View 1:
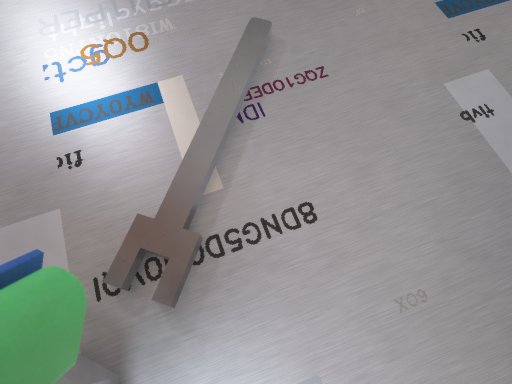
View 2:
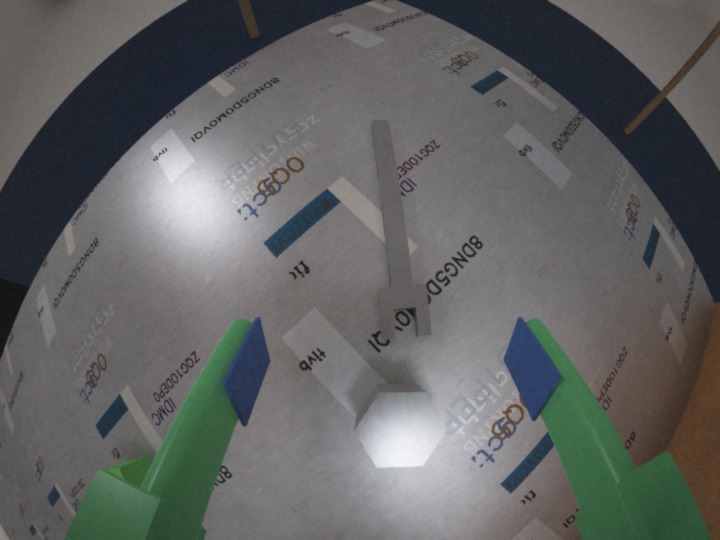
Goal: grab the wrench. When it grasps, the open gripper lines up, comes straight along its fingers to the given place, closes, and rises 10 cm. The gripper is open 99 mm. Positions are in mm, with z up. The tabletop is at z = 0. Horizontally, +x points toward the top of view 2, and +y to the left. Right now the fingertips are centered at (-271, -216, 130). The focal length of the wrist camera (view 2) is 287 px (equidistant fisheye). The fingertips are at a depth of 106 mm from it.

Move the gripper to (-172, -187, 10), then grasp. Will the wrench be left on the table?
Yes

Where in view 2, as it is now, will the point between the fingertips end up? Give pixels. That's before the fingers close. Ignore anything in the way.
(343, 225)

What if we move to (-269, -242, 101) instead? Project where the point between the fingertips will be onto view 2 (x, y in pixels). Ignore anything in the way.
(439, 336)

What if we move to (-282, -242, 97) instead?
(437, 362)

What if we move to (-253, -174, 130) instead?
(285, 297)

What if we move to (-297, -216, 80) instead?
(384, 389)
